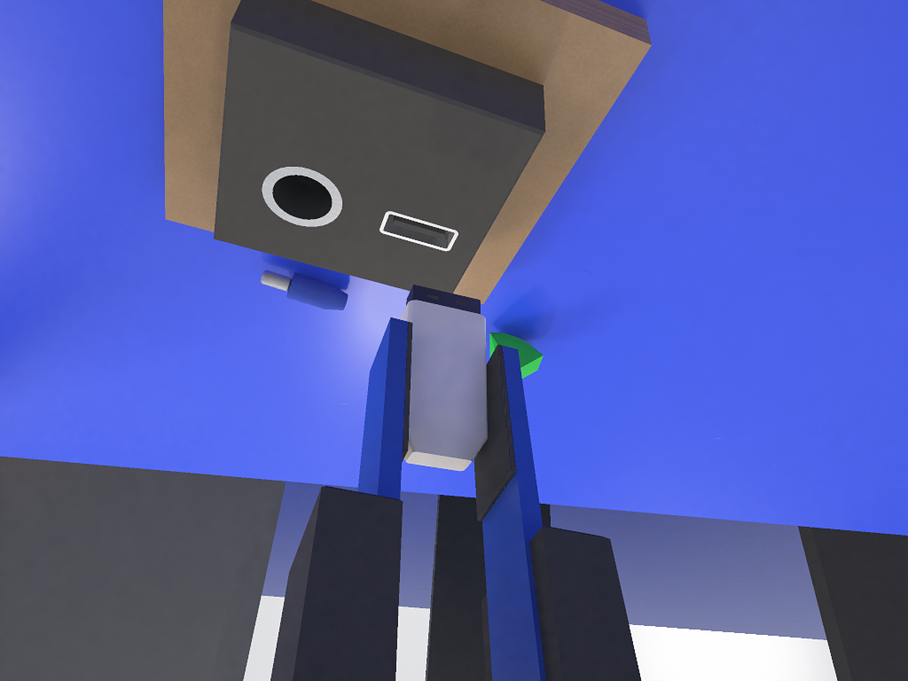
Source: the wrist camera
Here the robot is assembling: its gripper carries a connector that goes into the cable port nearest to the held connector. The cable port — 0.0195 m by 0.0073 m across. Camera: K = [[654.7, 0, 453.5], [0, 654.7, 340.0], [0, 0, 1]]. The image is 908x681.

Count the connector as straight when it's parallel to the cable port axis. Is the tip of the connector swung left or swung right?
It's swung left.
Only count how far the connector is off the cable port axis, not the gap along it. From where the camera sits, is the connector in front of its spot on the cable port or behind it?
behind
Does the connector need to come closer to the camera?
Yes.
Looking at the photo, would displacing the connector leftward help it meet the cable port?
Yes
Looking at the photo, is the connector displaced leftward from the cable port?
No
